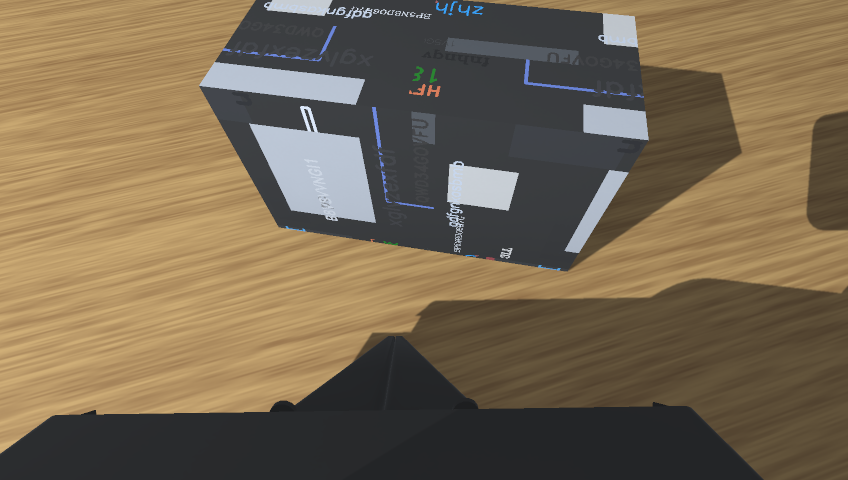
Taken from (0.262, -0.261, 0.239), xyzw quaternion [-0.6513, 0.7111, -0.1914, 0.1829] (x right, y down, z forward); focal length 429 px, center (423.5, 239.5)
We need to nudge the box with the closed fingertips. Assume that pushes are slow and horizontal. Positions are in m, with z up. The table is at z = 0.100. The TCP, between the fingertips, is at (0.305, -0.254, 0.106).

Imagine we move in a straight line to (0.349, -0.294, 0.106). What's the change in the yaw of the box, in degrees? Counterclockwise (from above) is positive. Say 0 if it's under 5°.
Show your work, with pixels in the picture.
The push goes from (395, 341) to (497, 216).
In the picture, it goes mostly up.
The center of mass is at (429, 138). Projected to the push's height, it's at (429, 188).
The push's line passes right of the center of mass.
Pushing up, right of the center of mass, turns it counterclockwise.
Answer: 17

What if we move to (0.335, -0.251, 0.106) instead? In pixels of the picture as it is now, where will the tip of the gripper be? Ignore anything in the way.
(383, 259)

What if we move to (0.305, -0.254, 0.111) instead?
(394, 336)
